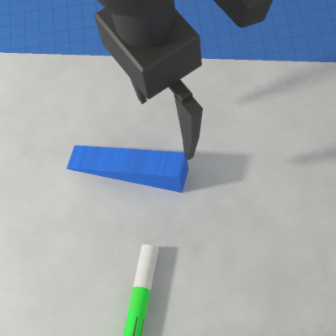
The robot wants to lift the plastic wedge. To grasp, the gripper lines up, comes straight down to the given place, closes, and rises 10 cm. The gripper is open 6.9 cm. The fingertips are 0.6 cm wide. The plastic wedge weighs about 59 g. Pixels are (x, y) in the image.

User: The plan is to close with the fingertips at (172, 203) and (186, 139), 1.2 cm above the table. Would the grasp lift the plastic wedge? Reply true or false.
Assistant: true
